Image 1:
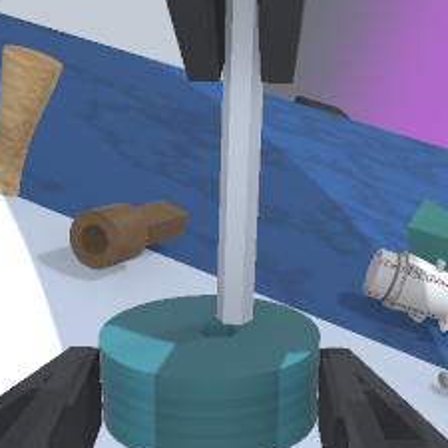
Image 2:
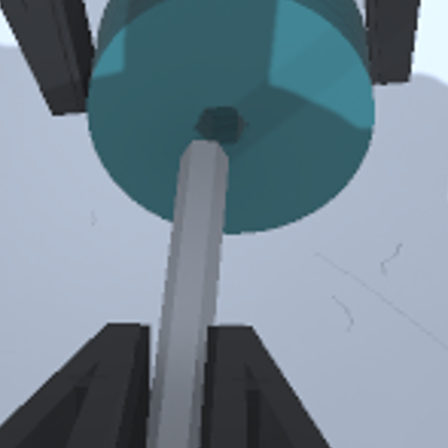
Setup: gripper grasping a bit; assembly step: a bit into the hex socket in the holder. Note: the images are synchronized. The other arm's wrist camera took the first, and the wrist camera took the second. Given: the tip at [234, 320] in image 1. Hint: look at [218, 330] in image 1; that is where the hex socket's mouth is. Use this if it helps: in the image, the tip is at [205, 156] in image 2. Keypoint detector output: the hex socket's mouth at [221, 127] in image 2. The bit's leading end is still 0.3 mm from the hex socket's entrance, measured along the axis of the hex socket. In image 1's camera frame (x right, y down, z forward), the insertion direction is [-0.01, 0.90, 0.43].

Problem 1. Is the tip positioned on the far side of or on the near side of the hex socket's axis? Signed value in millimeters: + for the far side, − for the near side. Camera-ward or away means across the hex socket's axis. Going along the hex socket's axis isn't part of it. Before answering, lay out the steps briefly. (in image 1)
Image 1: tip at [234, 320], hex socket at [218, 330]
Image 2: tip at [205, 156], hex socket at [221, 127]
Let g be the gap along the axis, d the offset away from image 1's camera, and s the offset to the right in image 1
s ≈ 2.9 mm
In image 1 it looks 1.8 mm out along the axis: 0.93 g + 0.38 d = 1.8
In image 2 it looks 4.1 mm out along the axis: 0.55 g + 0.82 d + 0.15 s = 4.1
Solving: g = 0.2 mm, d = 4.4 mm
Answer: 4.4

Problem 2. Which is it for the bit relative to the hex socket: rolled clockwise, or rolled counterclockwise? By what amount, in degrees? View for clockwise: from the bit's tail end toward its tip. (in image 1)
8 degrees clockwise

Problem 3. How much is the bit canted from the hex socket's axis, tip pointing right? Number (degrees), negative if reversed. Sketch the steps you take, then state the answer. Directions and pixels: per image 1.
Tip at [234, 320]
50 mm back along its center line: [244, 36]
If it were straight, that would be at [234, 35]
The difference has a component of 10.7 px right
At about 6.09 px/mm, that's 10.7 / 6.09 = 1.8 mm
Its tail end leans asin(1.8 / 50) = 2° that way, so its tip points left
Answer: -2

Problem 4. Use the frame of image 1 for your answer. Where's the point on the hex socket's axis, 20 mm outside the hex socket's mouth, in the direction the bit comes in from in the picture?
[217, 223]

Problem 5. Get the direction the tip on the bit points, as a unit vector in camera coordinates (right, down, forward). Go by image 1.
[-0.04, 0.90, 0.43]

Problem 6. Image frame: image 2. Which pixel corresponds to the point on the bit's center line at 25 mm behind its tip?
[193, 267]

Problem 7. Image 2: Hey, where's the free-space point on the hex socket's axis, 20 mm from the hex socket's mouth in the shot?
[218, 213]

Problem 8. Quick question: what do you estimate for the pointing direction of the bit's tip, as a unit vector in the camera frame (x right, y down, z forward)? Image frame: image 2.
[0.03, -0.68, 0.73]

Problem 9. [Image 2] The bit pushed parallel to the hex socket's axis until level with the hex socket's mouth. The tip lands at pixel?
[205, 155]

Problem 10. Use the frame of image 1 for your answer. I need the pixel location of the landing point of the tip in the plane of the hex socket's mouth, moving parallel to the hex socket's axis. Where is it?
[234, 321]
